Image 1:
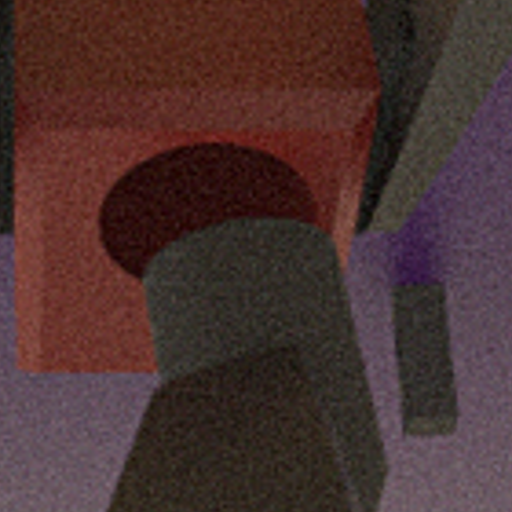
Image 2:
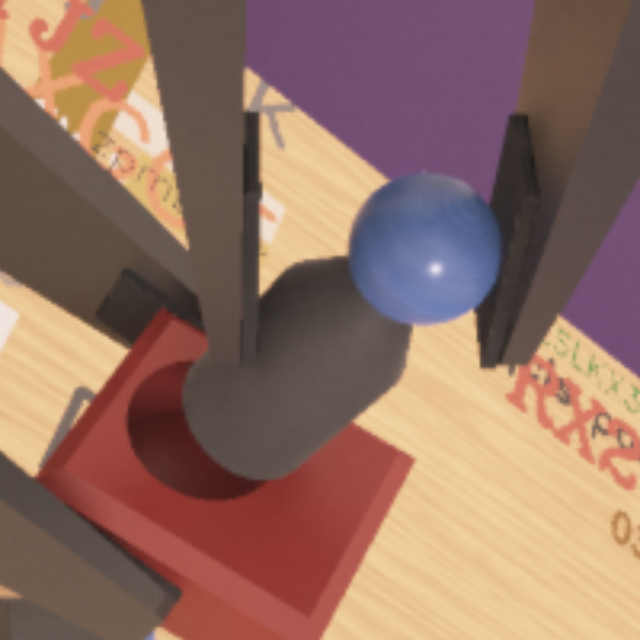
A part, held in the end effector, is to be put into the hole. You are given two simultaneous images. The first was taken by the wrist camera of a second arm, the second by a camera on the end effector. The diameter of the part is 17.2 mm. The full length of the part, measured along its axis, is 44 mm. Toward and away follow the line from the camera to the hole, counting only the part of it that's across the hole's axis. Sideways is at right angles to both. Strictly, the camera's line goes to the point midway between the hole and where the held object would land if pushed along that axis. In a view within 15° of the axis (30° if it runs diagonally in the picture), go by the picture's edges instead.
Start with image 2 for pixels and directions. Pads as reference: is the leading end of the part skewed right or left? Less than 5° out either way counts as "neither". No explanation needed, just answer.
left
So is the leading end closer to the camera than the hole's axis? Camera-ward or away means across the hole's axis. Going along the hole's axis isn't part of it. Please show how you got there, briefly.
Image 2: leading end at [245, 415], hole at [206, 428]
Image 1: leading end at [239, 264], hole at [206, 221]
Let g be the gap along the axis, d the offset away from image 2's camera, and s the offset to the right in image 2
s ≈ 3.5 mm
In image 2 it looks 3.3 mm out along the axis: 0.56 g + 0.83 d - 0.01 s = 3.3
In image 1 it looks 4.1 mm out along the axis: 0.73 g + 0.02 d + 0.69 s = 4.1
Solving: g = 2.2 mm, d = 2.5 mm
Answer: no
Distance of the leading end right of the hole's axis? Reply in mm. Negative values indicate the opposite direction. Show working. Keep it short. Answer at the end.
Leading end at [245, 415], hole at [206, 428]
Gap along the axis ≈ 2.2 mm
Pushed straight in, it lands at [240, 424]
Its miss has a component of 29.7 px right
Scale that way ≈ 8.47 px/mm
Offset = 29.7 / 8.47 = 3.5 mm
Answer: 3.5
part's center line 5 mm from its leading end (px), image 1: [249, 314]
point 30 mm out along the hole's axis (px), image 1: [236, 510]
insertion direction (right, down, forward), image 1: [0.00, -0.71, 0.71]
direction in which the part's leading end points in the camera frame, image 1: [-0.11, -0.84, 0.52]
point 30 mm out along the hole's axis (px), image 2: [275, 279]
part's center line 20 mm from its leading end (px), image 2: [336, 330]
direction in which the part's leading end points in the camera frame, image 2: [-0.49, 0.52, 0.70]
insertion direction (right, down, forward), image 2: [-0.26, 0.58, 0.77]
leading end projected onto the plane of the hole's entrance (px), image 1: [237, 246]
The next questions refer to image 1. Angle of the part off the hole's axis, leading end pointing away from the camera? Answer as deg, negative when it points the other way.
-14
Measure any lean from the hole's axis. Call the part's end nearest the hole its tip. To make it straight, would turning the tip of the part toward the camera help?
No
